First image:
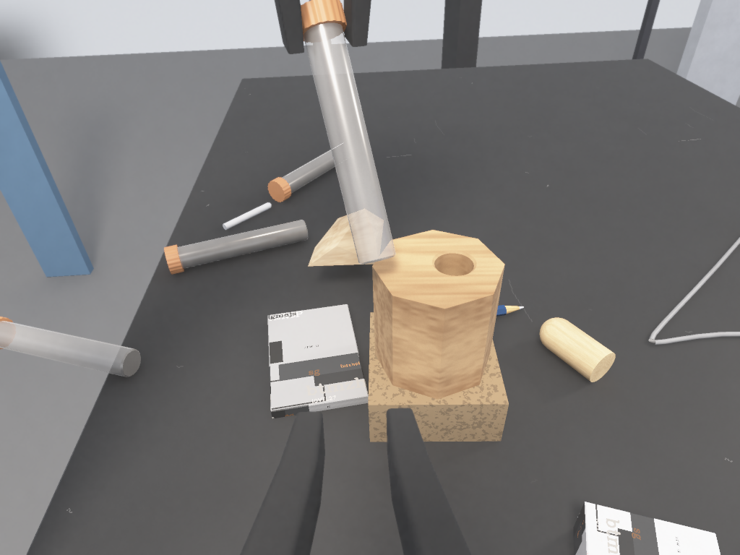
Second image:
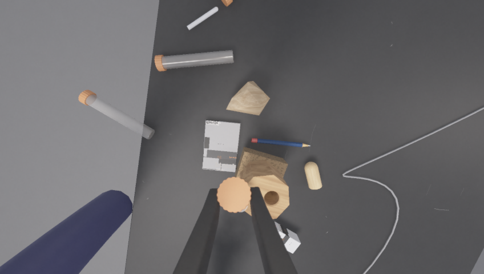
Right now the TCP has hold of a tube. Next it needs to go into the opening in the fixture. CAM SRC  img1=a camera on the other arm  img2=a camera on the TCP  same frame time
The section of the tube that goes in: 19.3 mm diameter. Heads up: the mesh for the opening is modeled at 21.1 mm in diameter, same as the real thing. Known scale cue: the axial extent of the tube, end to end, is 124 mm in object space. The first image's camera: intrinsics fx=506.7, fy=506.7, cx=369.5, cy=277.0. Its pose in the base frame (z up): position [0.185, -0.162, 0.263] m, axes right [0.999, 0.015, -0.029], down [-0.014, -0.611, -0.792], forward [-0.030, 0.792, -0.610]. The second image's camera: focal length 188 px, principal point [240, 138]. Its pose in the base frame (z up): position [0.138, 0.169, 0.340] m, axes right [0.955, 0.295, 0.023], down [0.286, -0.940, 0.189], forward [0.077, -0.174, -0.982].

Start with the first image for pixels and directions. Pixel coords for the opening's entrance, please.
[454, 262]
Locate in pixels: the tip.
[377, 260]
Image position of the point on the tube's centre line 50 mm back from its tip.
[354, 161]
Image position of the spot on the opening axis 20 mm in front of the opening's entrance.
[457, 231]
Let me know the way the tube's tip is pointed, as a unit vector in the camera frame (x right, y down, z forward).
[0.24, 0.97, 0.10]
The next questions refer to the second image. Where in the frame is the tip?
[240, 204]
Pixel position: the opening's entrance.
[271, 198]
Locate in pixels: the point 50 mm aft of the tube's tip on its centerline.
[238, 201]
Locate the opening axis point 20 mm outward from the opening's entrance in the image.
[274, 206]
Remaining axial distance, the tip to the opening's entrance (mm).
12.2 mm
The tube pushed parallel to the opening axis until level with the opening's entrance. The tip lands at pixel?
[240, 199]
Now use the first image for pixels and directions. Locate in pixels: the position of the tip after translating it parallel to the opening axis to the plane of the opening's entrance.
[378, 279]
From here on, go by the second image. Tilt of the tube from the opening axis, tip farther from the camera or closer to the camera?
farther
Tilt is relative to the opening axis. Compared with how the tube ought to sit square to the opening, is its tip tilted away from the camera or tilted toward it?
Away from the camera
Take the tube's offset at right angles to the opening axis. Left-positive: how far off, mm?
42.4 mm
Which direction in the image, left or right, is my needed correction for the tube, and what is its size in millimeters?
Right, 42.4 mm
